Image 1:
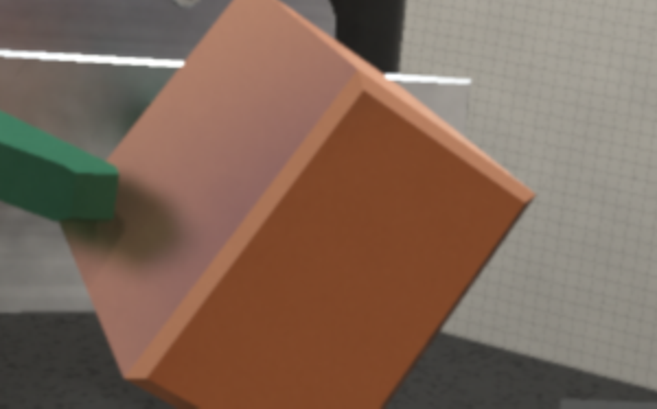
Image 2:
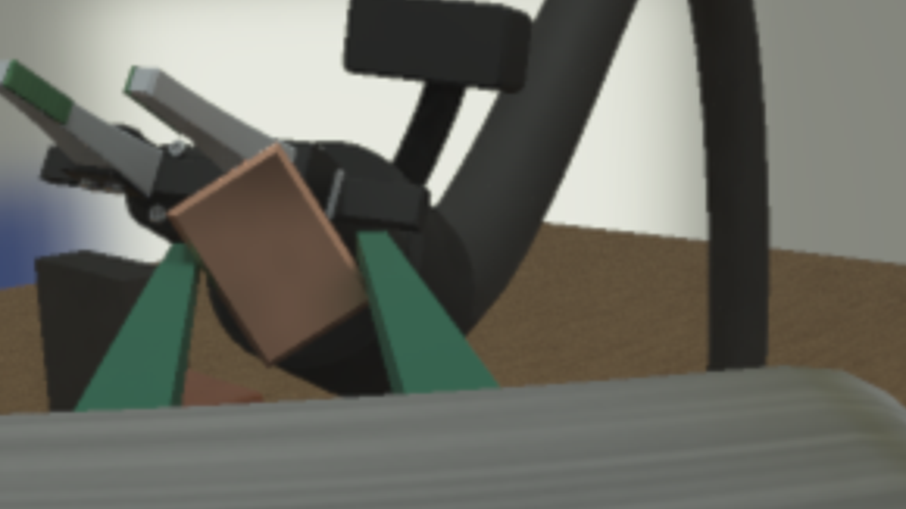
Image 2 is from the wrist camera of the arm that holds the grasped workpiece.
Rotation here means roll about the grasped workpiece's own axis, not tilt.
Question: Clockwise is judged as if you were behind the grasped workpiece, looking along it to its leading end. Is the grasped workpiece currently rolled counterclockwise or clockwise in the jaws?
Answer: counterclockwise
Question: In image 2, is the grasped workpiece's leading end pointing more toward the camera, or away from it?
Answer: away
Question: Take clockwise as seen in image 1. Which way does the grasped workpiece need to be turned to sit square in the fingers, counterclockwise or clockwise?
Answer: counterclockwise
